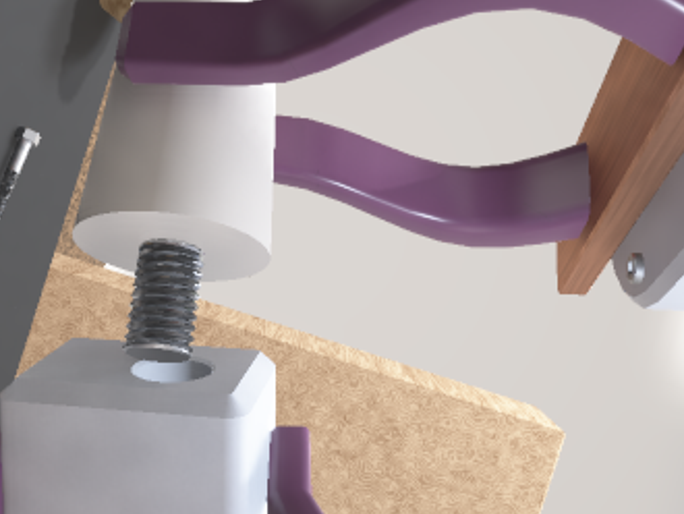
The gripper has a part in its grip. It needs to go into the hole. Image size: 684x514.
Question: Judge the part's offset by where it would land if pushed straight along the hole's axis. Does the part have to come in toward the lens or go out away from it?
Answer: out

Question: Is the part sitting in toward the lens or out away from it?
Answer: in

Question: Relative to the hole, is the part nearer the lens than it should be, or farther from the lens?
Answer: Nearer

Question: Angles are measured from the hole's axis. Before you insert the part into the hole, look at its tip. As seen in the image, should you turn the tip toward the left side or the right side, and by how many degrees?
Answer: The right side, 8 degrees

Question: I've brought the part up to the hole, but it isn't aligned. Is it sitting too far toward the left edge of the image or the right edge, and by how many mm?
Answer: The left edge, 2.3 mm

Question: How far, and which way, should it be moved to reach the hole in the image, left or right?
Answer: 2.3 mm right

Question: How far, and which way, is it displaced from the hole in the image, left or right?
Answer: 2.3 mm left

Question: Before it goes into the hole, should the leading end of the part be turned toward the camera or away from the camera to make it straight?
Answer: away
